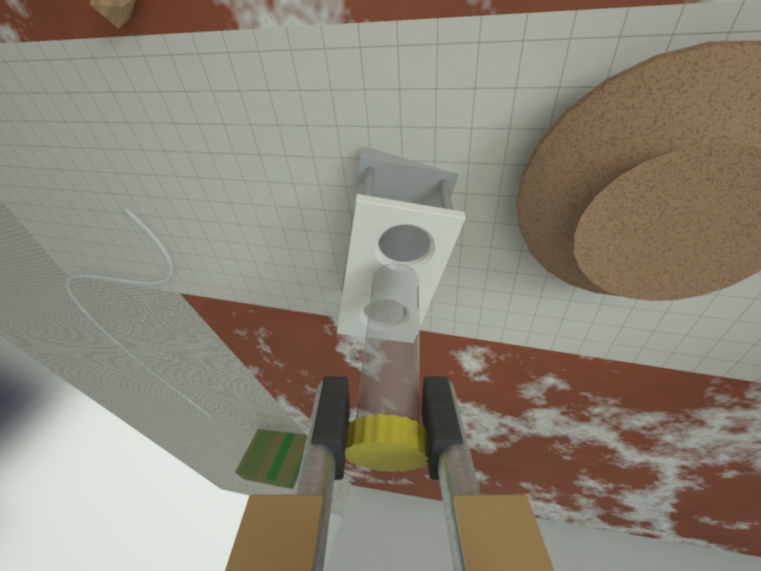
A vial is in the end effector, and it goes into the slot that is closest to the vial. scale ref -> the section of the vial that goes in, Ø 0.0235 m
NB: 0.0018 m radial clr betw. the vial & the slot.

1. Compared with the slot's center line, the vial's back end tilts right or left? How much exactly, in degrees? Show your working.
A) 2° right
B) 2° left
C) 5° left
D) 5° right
Tip at (396, 279)
50 mm back along its center line: (390, 365)
If it were straight, that would be at (395, 365)
The difference has a component of 4.8 px left
At about 2.43 px/mm, that's 4.8 / 2.43 = 2.0 mm
Its back end leans asin(2.0 / 50) = 2° that way, so its tip points right
So: B
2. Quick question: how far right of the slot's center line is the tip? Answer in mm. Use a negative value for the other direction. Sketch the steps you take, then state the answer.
Tip at (396, 279), slot at (404, 249)
Gap along the axis ≈ 10.6 mm
Pushed straight in, it lands at (396, 264)
Its miss has a component of 8.5 px left
Scale that way ≈ 1.94 px/mm
Offset = 8.5 / 1.94 = 4.4 mm
So: -4.4
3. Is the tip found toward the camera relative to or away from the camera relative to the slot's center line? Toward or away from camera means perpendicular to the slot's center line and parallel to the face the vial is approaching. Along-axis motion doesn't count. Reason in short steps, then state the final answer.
Tip at (396, 279), slot at (404, 249)
Gap along the axis ≈ 10.6 mm
Pushed straight in, it lands at (396, 264)
Its miss has a component of 15.6 px away from the camera
Scale that way ≈ 1.45 px/mm
Offset = 15.6 / 1.45 = 10.8 mm
So: Away
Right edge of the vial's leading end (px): (416, 279)
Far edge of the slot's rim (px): (404, 268)
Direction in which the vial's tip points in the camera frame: [0.07, -0.72, 0.69]
